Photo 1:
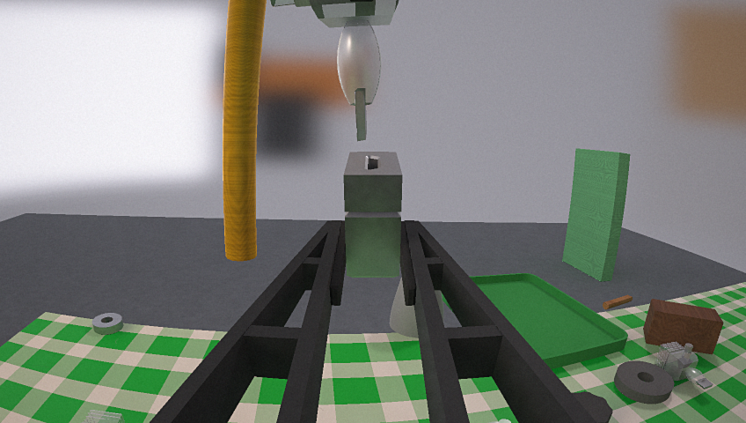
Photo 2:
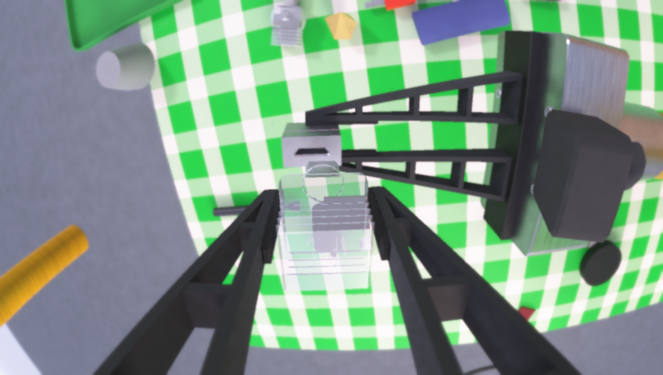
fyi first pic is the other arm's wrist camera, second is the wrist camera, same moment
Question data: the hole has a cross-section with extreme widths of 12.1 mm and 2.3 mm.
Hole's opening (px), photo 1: x=372, y=161
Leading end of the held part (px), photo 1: x=362, y=136
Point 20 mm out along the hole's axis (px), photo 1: x=372, y=71
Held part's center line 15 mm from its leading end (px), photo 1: x=359, y=64
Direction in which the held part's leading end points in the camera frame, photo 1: [0.04, 0.93, 0.37]
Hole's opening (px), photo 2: x=311, y=151
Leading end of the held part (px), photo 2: x=322, y=163
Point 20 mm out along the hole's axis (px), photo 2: x=310, y=171
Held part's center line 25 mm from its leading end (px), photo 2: x=323, y=196
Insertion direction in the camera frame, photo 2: [-0.03, -0.41, 0.91]
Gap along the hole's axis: 6.5 mm
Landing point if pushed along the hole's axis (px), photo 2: x=321, y=157
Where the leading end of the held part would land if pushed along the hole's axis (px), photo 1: x=362, y=166
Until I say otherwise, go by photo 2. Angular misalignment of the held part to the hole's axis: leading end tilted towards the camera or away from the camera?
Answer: Towards
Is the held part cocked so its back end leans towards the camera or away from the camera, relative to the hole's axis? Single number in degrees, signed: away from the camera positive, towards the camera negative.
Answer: 2.0
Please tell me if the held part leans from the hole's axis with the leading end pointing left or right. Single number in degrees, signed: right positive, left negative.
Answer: -0.4
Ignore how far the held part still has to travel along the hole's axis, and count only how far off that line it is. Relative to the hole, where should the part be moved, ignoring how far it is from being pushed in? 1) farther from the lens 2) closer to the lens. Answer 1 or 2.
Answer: 2
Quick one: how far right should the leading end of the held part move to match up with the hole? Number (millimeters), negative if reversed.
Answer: -3.7
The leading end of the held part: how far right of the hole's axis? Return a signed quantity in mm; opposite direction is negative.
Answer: 3.7
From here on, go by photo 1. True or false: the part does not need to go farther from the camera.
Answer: False
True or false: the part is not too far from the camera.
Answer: True
